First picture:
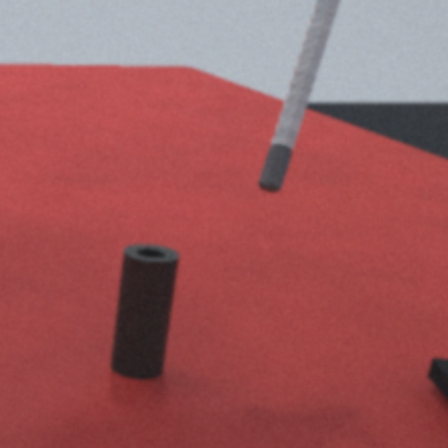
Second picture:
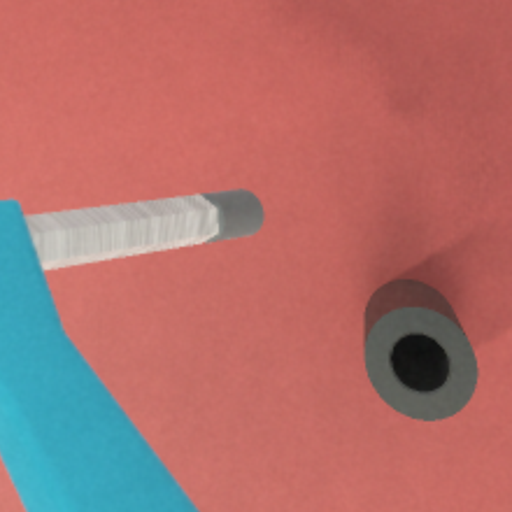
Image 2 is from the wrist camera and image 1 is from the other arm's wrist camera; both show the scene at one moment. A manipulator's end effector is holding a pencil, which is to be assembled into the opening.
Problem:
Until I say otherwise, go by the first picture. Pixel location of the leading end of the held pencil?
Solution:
[268, 190]
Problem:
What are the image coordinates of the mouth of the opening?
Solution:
[151, 252]
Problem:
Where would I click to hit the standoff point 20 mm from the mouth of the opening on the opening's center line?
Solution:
[159, 187]
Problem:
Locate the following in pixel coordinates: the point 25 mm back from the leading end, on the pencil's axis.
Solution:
[294, 108]
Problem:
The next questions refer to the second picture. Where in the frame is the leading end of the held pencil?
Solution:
[247, 211]
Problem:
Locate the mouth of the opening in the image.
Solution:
[420, 363]
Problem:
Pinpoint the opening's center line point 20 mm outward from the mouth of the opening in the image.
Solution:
[426, 388]
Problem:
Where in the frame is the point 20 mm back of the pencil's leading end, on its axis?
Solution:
[173, 222]
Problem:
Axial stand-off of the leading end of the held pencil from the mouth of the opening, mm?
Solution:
19.4 mm
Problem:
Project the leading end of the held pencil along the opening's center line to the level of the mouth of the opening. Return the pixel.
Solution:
[257, 204]
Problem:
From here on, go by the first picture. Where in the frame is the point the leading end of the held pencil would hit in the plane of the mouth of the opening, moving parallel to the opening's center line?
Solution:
[257, 252]
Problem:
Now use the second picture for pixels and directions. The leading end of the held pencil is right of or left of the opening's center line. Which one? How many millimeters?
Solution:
Left, 23.8 mm
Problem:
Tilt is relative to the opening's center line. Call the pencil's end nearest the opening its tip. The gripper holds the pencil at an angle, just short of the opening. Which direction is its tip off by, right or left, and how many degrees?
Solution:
Right, 27 degrees
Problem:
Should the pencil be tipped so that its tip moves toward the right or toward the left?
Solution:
Its tip should move toward the left.
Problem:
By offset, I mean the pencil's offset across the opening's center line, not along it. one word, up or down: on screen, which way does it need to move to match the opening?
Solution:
down
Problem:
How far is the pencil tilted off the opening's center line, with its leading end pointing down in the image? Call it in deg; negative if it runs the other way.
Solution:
-2
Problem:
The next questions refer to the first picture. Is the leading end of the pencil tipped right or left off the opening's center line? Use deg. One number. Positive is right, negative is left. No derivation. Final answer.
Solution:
-8
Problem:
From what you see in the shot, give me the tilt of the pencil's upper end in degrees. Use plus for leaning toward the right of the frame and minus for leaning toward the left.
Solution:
8°
